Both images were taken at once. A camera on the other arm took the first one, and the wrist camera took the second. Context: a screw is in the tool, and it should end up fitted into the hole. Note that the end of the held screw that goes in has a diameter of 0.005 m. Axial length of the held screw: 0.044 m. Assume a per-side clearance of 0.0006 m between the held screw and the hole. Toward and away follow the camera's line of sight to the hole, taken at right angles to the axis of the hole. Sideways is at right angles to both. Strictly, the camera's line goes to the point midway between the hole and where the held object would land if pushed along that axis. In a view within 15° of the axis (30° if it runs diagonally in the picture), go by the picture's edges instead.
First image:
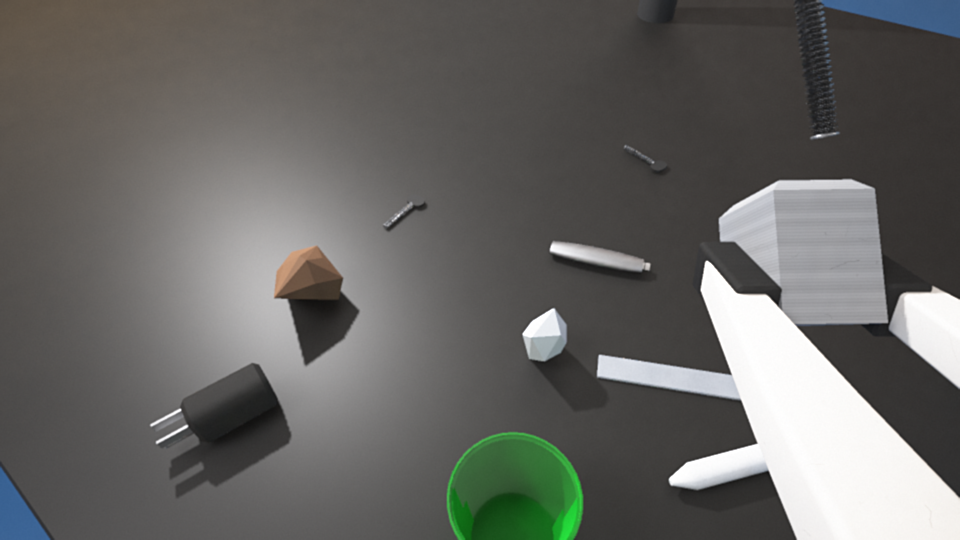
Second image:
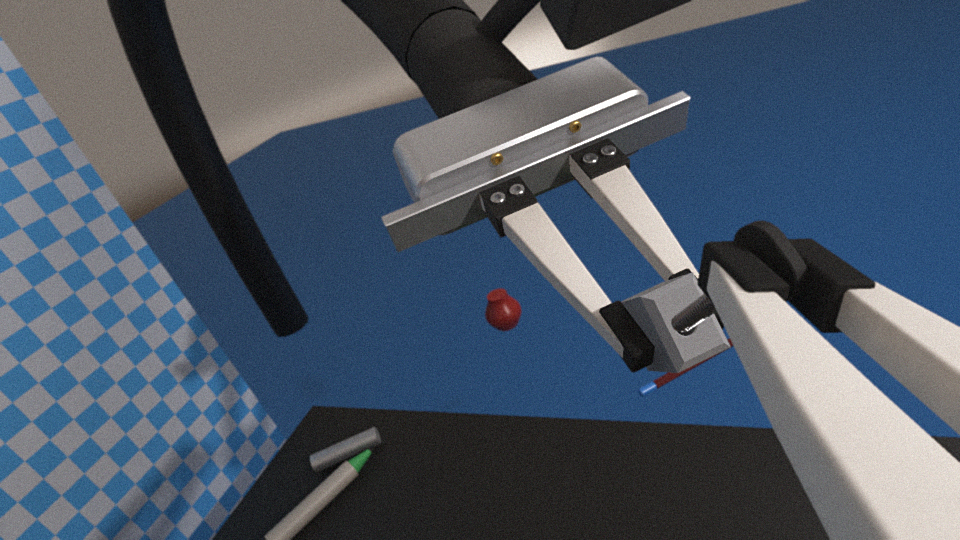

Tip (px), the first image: (824, 137)
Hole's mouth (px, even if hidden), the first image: (792, 194)
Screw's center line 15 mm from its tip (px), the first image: (815, 58)
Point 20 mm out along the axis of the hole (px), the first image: (784, 96)
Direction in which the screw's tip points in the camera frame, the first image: [0.18, 0.98, 0.09]
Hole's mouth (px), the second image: (685, 324)
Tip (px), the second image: (679, 324)
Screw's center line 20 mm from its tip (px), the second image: (719, 296)
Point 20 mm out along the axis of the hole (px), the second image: (720, 320)
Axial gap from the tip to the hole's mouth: 10.6 mm
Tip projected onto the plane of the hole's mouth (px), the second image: (663, 326)
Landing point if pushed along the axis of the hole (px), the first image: (829, 190)
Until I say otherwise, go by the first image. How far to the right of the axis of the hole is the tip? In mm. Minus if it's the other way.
6.1
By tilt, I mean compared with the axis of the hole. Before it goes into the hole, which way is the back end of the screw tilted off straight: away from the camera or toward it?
The back end is tilted 15° toward the camera.
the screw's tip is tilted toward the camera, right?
no
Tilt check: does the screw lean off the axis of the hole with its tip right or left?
Right
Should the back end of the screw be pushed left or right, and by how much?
Right, 2°
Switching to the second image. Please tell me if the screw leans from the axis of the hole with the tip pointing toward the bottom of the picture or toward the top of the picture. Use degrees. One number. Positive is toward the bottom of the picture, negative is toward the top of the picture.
15
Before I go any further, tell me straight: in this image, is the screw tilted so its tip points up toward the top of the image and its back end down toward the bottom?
No
